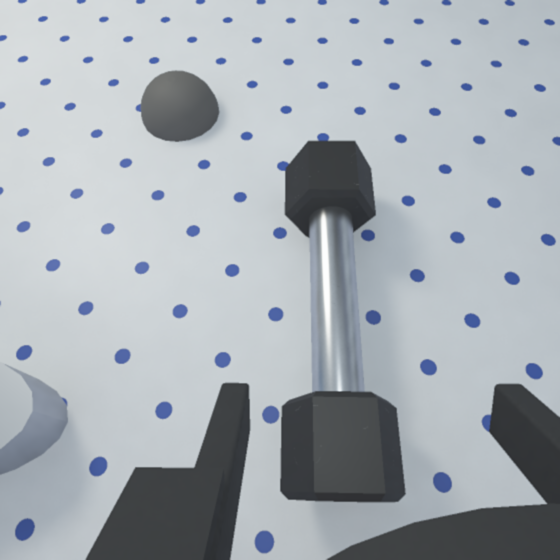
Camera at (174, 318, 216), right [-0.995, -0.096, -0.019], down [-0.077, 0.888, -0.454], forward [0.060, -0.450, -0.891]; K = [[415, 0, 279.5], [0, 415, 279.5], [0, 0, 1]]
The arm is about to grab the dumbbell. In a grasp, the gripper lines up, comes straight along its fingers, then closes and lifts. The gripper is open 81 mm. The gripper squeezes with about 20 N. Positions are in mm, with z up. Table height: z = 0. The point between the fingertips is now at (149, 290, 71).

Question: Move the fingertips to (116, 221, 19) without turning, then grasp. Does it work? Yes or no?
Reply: No

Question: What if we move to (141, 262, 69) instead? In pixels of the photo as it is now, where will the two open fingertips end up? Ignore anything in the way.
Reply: (282, 332) and (501, 332)

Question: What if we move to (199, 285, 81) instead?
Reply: (102, 372) and (346, 373)

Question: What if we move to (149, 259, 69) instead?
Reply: (260, 324) and (477, 325)

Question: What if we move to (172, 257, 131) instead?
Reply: (155, 219) and (480, 218)
